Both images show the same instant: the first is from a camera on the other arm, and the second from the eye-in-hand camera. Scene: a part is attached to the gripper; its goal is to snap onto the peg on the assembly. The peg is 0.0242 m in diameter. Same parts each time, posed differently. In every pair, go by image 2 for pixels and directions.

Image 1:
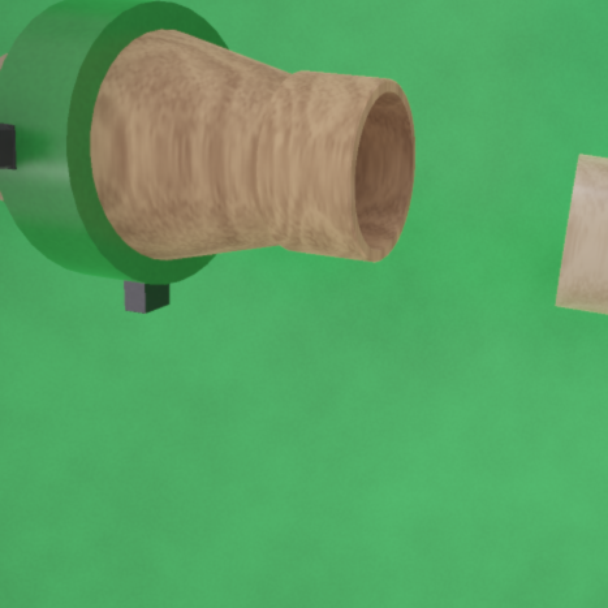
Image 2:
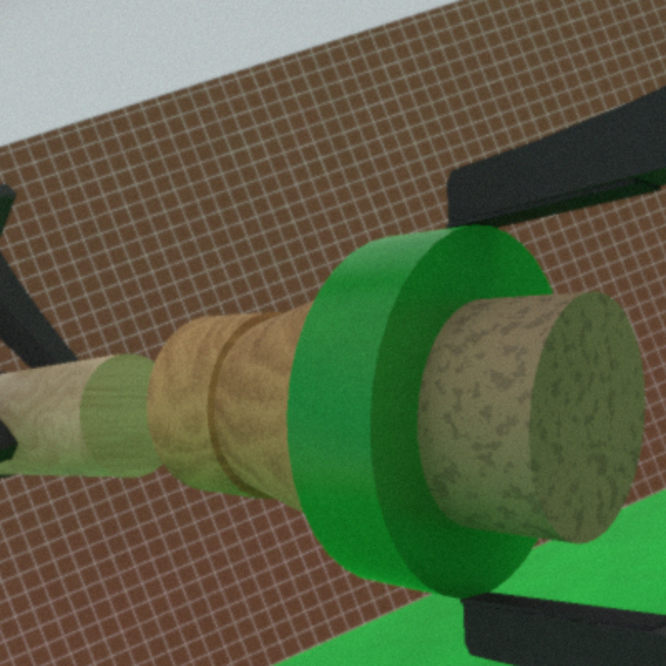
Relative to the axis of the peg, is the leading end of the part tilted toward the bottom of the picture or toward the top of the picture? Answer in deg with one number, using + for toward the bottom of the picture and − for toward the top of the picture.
-5

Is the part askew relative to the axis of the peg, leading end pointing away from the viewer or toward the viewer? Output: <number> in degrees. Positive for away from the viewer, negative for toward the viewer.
-2

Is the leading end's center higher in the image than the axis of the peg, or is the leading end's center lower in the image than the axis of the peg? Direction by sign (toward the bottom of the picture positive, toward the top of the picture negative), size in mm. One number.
-1.1

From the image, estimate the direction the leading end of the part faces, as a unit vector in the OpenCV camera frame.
[-0.64, -0.06, 0.77]

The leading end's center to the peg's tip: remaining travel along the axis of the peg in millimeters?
29.5 mm

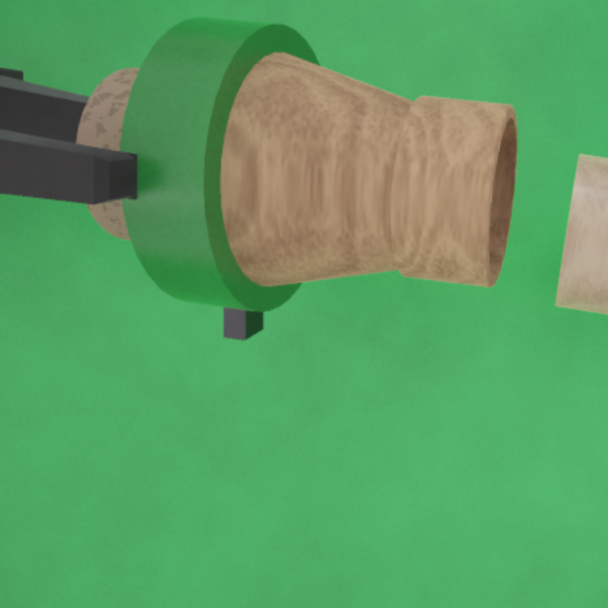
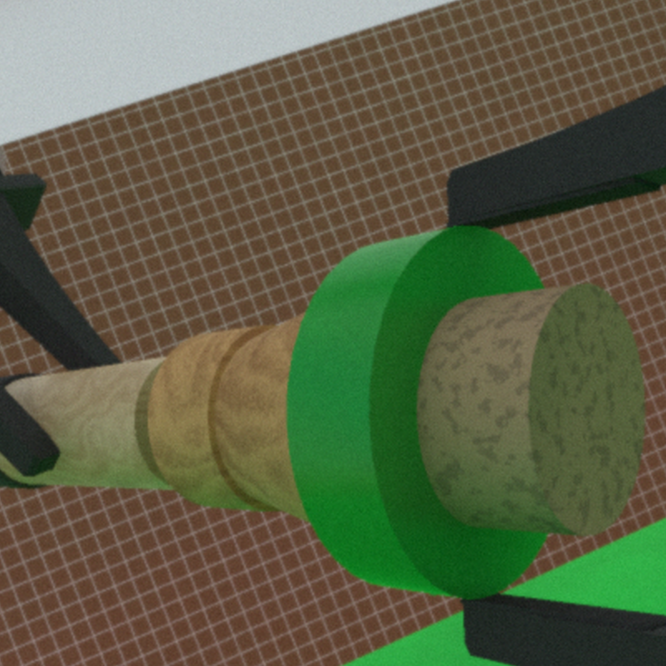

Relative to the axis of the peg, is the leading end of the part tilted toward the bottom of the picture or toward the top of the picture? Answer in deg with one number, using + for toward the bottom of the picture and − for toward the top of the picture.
-1

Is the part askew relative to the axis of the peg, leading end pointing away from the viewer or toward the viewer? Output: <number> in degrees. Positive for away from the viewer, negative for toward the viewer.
-2

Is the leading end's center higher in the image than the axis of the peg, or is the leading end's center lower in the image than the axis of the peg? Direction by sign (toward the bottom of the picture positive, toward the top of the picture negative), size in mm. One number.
-0.2

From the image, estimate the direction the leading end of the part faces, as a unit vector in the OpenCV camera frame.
[-0.63, 0.00, 0.78]

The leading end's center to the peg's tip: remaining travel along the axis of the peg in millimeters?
10.7 mm

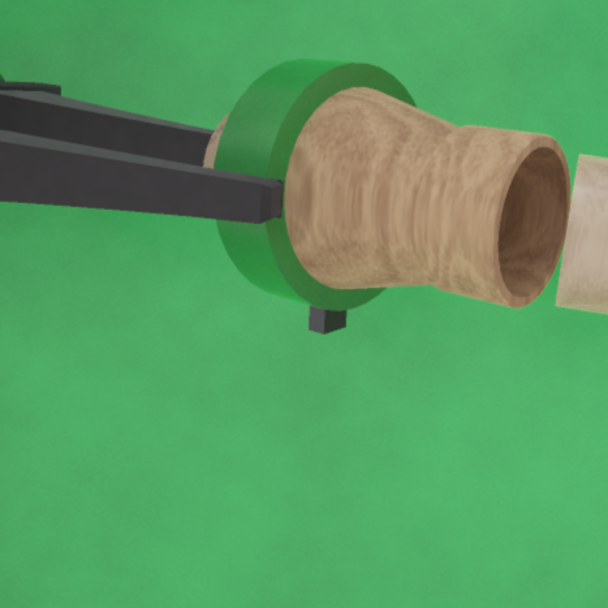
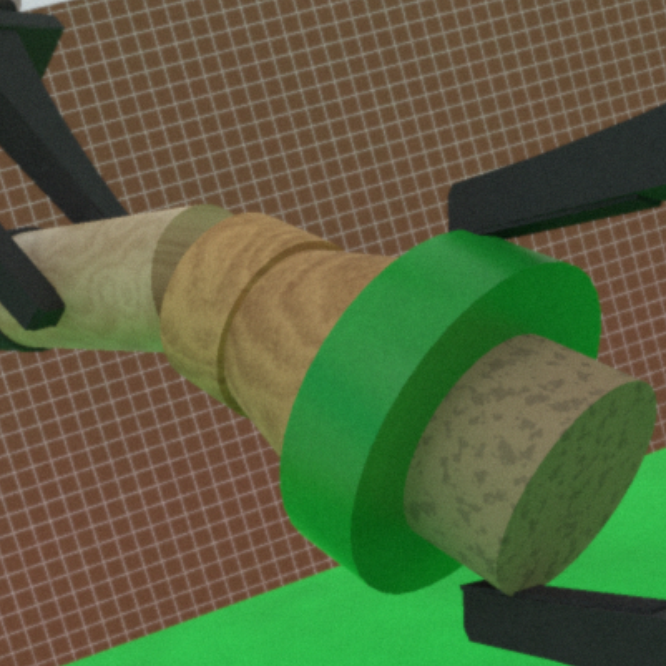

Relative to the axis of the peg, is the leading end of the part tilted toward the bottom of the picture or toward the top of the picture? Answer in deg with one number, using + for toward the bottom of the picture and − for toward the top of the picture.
-22

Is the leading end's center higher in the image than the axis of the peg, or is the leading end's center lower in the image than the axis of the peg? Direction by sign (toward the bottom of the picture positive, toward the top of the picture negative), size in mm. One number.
3.4

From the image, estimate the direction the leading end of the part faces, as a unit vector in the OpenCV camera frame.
[-0.58, -0.47, 0.67]

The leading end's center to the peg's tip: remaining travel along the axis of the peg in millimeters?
5.3 mm

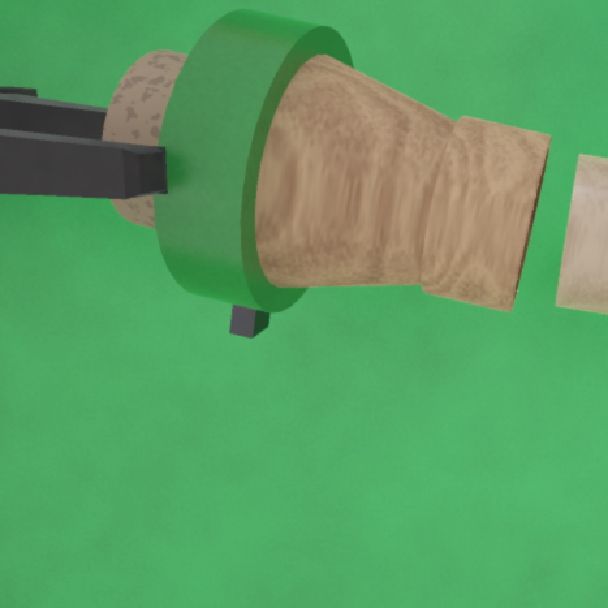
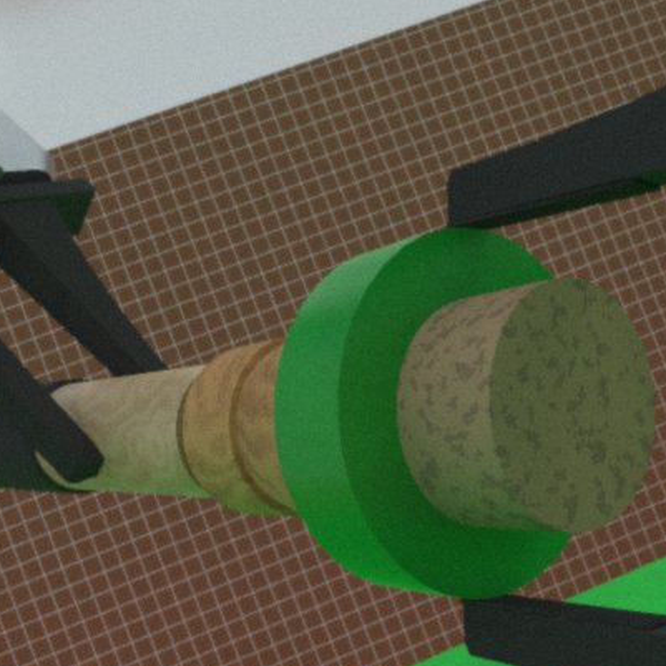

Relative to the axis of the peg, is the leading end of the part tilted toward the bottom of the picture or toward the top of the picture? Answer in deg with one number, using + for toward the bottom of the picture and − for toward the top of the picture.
1

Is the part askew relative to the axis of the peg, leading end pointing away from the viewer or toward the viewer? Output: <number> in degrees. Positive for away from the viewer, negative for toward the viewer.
4

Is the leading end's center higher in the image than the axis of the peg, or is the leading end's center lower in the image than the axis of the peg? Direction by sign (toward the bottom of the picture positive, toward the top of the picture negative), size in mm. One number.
0.1

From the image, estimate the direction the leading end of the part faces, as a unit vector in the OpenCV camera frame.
[-0.48, 0.03, 0.88]

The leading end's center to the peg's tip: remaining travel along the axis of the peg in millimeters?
5.8 mm
